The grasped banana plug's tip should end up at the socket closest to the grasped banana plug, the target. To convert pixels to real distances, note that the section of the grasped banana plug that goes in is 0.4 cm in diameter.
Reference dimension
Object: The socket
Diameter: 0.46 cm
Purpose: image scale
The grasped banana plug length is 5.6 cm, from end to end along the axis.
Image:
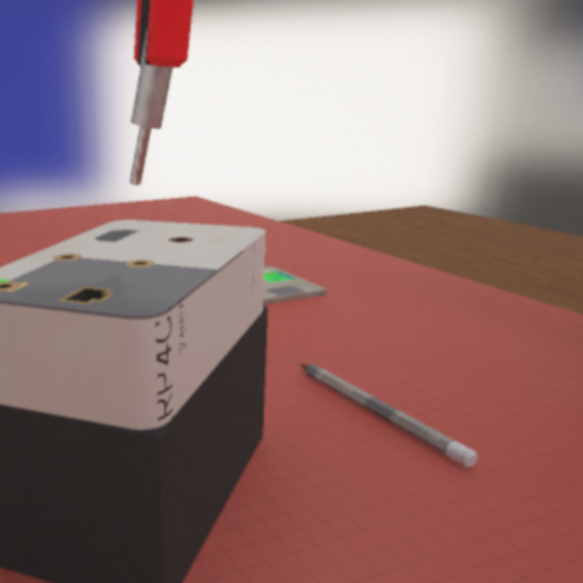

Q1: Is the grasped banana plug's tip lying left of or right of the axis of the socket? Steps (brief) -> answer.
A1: Leading end at (134, 184), socket at (140, 263)
Gap along the axis ≈ 26.2 mm
Pushed straight in, it lands at (137, 267)
Its miss has a component of 2.8 px left
Scale that way ≈ 3.06 px/mm
Offset = 2.8 / 3.06 = 0.9 mm
=> Left
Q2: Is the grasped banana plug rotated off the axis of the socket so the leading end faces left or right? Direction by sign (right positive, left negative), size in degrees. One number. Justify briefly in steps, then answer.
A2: Leading end at (134, 184)
30 mm back along its center line: (153, 83)
If it were straight, that would be at (131, 81)
The difference has a component of 22.2 px right
At about 3.42 px/mm, that's 22.2 / 3.42 = 6.5 mm
Its rear end leans asin(6.5 / 30) = 13° that way, so its leading end points left
=> -13
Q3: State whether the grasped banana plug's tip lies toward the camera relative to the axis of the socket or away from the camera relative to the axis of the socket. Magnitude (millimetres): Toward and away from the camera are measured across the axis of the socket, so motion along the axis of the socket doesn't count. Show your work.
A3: Leading end at (134, 184), socket at (140, 263)
Gap along the axis ≈ 26.2 mm
Pushed straight in, it lands at (137, 267)
Its miss has a component of 3.5 px toward the camera
Scale that way ≈ 0.78 px/mm
Offset = 3.5 / 0.78 = 4.5 mm
=> 4.5 mm toward
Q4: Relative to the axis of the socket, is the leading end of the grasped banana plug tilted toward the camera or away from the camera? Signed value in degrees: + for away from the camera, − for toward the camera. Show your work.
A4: If it were straight, the grasped banana plug would be seen about 82° from end-on
It's seen about 77° from end-on
Its rear end leans 82 - 77 = 5° toward the camera, so its leading end points away from the camera
=> 5
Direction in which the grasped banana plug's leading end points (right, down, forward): [-0.20, 0.89, 0.42]
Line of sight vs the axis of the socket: 76°
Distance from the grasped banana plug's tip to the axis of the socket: 4.6 mm
